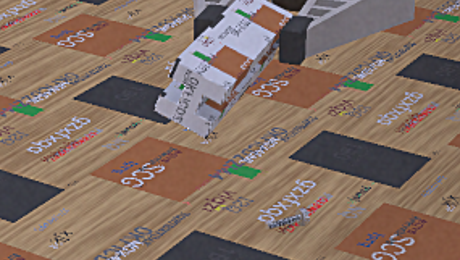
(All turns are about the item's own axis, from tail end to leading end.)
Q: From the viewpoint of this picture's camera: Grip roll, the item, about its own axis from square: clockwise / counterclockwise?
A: clockwise
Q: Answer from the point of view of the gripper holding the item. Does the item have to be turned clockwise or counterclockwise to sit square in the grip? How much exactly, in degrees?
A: 21° clockwise
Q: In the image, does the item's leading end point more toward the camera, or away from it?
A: toward
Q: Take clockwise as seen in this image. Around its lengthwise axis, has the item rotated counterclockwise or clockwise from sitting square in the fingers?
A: clockwise
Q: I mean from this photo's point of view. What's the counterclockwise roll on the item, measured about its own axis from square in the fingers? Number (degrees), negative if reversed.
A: -21
